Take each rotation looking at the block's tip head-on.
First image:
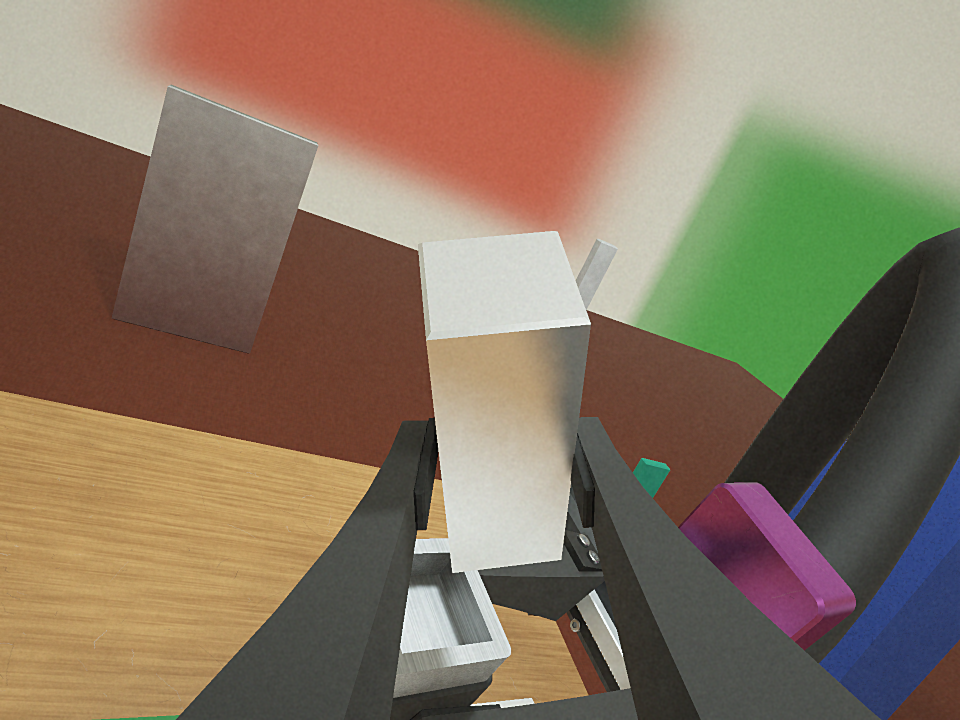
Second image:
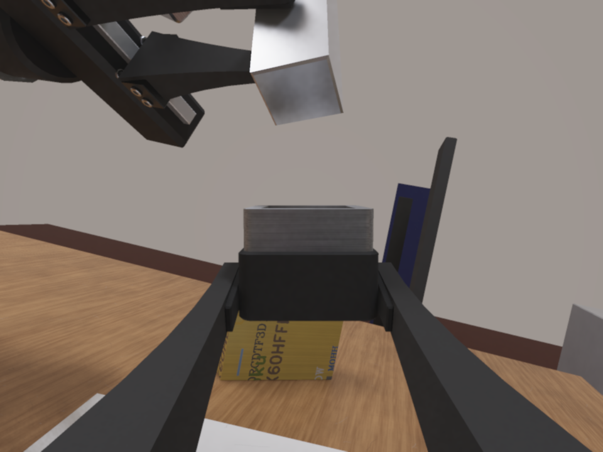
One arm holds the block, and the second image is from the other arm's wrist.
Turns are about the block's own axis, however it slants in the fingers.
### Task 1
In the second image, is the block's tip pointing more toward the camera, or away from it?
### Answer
toward
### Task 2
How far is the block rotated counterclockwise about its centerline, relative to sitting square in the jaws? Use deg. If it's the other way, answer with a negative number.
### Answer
-6
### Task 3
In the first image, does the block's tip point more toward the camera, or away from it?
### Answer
away
